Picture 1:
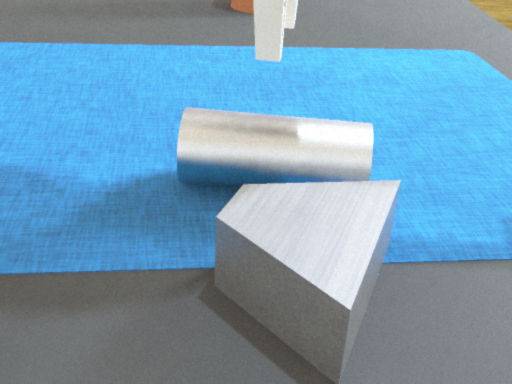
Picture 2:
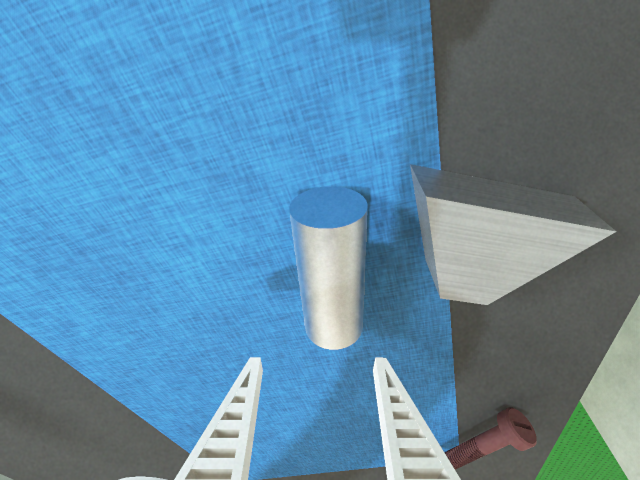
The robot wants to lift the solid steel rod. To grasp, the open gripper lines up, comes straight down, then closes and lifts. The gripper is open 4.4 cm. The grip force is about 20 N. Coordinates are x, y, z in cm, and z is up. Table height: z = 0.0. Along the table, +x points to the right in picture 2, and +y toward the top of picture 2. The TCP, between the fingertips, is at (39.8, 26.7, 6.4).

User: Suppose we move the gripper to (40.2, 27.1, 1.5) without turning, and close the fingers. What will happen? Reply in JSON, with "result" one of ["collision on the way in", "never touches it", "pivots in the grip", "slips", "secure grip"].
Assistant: {"result": "secure grip"}

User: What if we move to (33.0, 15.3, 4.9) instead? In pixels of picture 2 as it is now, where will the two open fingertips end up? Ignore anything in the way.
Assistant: (177, 443) and (246, 443)

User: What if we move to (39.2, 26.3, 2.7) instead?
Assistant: (260, 301) and (351, 301)
